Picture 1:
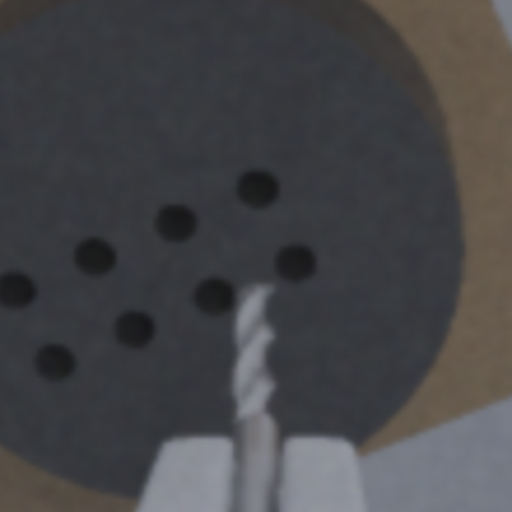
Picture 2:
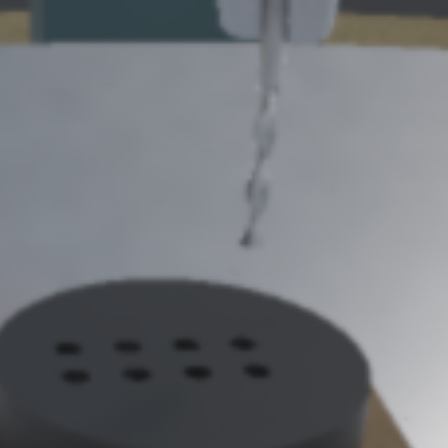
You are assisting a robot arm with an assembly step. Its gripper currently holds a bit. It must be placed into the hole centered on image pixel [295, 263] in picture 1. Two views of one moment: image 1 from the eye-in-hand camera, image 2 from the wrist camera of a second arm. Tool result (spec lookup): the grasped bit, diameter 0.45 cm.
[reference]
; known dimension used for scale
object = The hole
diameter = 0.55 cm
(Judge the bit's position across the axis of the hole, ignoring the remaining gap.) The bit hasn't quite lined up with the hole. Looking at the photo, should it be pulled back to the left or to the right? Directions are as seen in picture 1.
It should be pulled back to the right.

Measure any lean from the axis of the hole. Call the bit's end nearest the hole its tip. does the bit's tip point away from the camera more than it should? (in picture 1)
yes

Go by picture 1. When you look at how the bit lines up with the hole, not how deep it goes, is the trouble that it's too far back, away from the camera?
No

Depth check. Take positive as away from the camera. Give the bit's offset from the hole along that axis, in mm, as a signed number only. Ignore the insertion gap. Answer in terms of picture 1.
-7

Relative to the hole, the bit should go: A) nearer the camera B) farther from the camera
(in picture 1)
B

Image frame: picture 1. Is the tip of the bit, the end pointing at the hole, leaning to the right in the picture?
No
